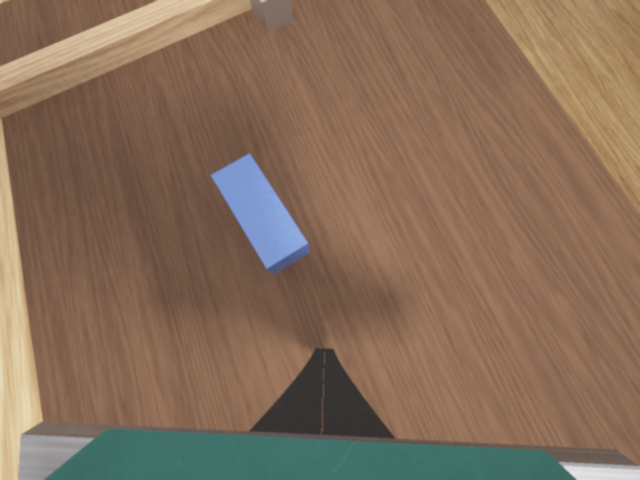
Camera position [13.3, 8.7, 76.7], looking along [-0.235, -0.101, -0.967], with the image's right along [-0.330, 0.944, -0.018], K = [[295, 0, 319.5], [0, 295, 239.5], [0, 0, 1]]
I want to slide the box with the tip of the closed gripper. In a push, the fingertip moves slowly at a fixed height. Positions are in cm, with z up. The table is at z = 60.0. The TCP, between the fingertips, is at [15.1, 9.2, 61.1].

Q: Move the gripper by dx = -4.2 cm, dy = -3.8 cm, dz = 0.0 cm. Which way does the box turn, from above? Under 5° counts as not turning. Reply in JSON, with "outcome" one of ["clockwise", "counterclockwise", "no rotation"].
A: {"outcome": "no rotation"}

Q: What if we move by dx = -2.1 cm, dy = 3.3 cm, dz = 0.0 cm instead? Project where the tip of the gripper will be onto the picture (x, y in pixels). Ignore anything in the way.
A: [401, 336]

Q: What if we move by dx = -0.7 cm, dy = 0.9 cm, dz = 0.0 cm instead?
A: [345, 348]

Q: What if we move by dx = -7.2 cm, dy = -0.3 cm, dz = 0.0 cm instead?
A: [361, 222]

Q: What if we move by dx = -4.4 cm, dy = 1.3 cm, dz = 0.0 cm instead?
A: [374, 281]
